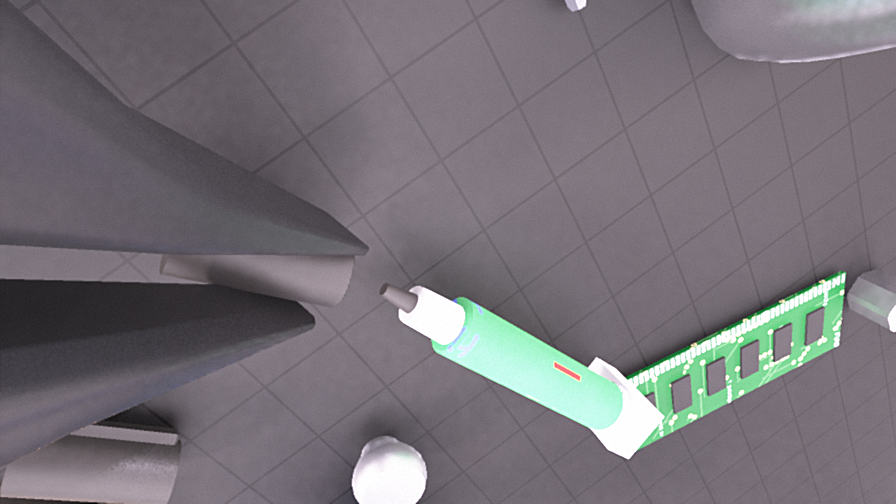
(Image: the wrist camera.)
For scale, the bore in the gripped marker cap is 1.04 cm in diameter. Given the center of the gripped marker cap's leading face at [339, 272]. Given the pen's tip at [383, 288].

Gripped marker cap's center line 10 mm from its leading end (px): [291, 261]
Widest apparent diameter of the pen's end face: 14 px
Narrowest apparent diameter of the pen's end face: 6 px
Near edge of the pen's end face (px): [386, 290]
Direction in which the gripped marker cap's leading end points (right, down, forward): [0.84, 0.23, 0.50]
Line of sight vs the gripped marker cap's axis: 70°
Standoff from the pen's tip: 12.3 mm
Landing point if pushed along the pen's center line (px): [388, 297]
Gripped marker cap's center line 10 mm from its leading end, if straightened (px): [296, 249]

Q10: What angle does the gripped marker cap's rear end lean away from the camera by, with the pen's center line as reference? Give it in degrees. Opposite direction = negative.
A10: 1

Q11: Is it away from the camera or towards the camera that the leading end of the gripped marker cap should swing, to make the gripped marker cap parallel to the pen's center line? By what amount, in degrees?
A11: Away, 1°

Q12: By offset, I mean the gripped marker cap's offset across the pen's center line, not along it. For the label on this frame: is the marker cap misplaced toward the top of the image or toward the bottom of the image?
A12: Bottom

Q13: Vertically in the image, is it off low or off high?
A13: Low

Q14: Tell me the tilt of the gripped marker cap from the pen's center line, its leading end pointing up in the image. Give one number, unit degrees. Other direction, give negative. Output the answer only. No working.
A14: 14

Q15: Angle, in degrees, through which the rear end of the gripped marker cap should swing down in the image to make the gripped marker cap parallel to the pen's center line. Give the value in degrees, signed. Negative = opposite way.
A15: -14

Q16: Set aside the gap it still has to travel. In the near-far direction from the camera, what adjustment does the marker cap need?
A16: Move it farther from the camera.
